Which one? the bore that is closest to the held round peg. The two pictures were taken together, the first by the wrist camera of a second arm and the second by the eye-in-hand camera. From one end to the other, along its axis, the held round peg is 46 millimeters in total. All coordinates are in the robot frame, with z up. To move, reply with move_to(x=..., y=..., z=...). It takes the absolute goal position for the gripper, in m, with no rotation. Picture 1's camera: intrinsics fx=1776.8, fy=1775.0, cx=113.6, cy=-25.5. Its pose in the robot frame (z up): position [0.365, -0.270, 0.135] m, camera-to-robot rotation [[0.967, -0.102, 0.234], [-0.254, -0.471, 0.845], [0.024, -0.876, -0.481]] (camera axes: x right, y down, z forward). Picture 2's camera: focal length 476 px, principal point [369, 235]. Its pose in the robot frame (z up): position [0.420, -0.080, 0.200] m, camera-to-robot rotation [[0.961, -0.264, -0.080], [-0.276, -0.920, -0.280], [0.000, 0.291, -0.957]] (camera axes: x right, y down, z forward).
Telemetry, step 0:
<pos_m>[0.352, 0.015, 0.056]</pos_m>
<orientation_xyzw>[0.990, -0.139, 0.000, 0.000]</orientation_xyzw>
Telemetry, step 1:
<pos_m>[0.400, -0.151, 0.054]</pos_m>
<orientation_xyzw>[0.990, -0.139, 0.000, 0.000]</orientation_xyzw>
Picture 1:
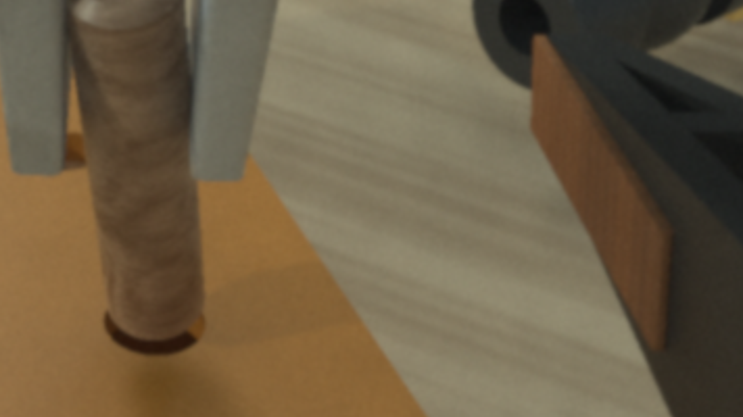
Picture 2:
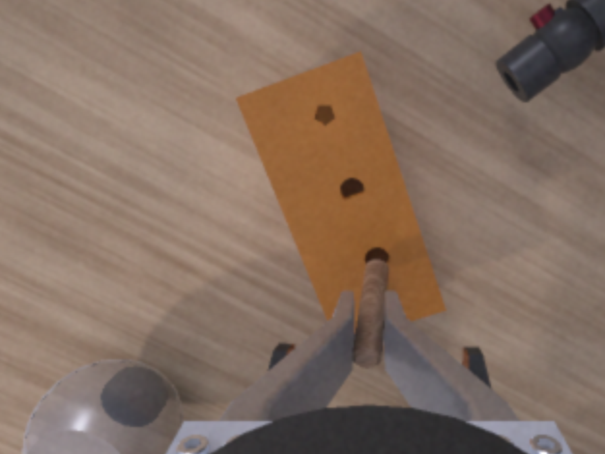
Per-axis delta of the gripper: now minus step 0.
[0.048, -0.166, -0.002]
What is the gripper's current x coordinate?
0.400
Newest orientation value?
[0.990, -0.139, 0.000, 0.000]
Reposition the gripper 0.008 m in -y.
move_to(x=0.400, y=-0.159, z=0.054)
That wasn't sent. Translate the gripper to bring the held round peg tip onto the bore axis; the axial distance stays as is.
move_to(x=0.400, y=-0.149, z=0.054)
